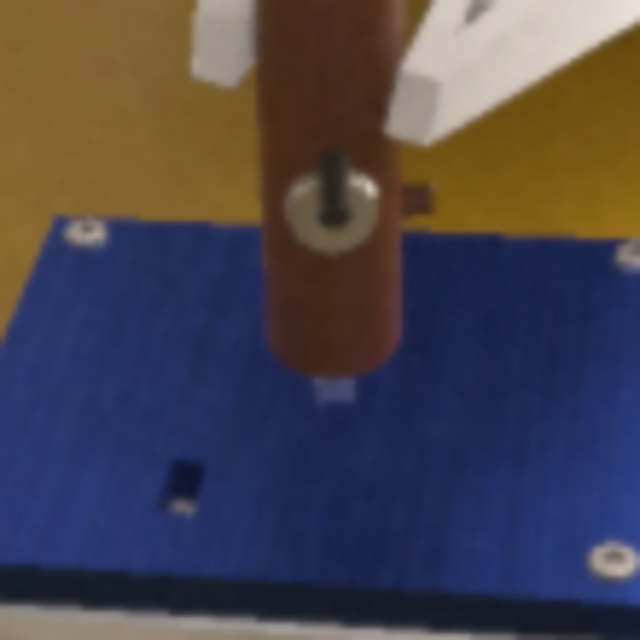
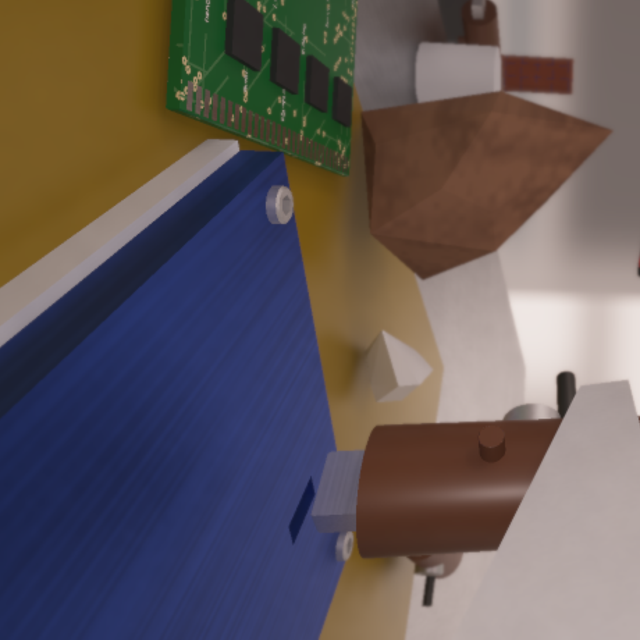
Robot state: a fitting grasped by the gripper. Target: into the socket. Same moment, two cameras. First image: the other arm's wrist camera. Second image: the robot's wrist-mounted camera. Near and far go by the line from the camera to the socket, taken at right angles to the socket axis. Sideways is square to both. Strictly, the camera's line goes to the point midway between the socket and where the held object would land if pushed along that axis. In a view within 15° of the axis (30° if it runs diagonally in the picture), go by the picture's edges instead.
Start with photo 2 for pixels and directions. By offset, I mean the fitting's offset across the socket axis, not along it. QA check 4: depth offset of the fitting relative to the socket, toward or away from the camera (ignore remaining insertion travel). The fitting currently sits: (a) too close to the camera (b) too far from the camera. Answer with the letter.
a
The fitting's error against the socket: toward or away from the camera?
Toward
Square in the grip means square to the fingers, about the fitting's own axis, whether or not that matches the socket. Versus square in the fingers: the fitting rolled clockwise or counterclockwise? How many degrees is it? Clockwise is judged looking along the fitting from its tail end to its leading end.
counterclockwise, 17 degrees
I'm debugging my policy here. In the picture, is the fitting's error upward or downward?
Upward
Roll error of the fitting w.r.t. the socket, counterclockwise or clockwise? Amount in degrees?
counterclockwise, 9 degrees
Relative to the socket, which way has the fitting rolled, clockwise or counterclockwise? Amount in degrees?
counterclockwise, 9 degrees
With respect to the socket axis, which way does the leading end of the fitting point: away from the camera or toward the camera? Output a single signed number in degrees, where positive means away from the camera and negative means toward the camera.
-2
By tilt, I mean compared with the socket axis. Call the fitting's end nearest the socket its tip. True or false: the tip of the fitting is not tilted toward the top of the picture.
True
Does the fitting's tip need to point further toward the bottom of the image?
No
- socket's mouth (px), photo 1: (181, 486)
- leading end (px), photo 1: (334, 377)
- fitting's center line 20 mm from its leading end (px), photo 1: (331, 224)
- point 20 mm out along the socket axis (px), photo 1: (169, 333)
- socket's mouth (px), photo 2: (302, 509)
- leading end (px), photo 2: (322, 491)
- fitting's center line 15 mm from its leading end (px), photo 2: (438, 485)
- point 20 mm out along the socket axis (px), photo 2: (432, 510)
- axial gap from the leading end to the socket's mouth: 8.6 mm
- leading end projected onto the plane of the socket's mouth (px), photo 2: (255, 490)
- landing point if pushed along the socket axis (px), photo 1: (335, 441)
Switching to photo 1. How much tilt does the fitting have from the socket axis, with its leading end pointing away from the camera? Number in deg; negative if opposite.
4
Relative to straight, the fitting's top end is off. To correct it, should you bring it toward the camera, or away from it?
away
